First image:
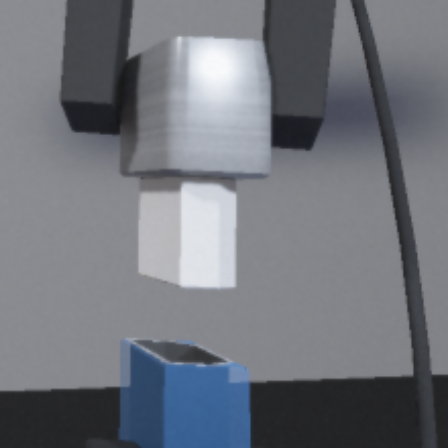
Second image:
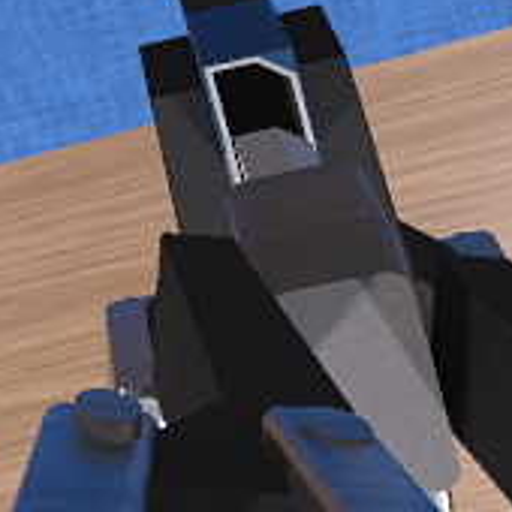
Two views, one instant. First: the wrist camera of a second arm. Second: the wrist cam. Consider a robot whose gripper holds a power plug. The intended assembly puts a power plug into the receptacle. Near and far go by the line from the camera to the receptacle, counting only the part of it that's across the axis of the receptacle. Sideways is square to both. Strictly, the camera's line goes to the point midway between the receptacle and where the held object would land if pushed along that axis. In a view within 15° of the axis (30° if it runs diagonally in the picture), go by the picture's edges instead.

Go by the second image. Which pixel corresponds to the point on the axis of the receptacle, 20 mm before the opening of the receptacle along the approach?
(299, 221)
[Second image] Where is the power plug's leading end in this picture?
(289, 200)
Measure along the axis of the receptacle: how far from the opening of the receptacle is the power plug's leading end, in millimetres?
11 mm
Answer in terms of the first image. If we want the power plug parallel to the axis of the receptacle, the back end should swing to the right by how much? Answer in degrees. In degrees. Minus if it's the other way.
-1
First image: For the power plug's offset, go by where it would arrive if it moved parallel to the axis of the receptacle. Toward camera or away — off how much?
3 mm toward the camera.
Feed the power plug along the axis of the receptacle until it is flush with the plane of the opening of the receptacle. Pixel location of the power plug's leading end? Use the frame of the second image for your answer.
(273, 156)
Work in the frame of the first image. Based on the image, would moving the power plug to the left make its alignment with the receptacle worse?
No
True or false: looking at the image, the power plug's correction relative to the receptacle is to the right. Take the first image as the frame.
False
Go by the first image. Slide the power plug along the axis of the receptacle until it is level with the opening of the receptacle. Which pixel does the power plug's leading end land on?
(186, 355)
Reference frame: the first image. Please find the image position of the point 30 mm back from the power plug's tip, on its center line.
(189, 79)
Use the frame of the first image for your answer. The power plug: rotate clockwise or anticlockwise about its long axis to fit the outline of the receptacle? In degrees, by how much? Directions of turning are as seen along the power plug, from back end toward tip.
Clockwise, 1°
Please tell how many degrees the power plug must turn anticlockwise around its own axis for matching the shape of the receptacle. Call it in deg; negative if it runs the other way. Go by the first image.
-1
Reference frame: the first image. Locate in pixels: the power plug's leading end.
(186, 282)
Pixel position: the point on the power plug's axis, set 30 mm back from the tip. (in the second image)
(353, 364)
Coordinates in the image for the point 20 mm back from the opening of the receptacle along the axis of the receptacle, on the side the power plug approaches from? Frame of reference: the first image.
(180, 216)
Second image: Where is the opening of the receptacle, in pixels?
(267, 134)
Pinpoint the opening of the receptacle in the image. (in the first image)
(179, 351)
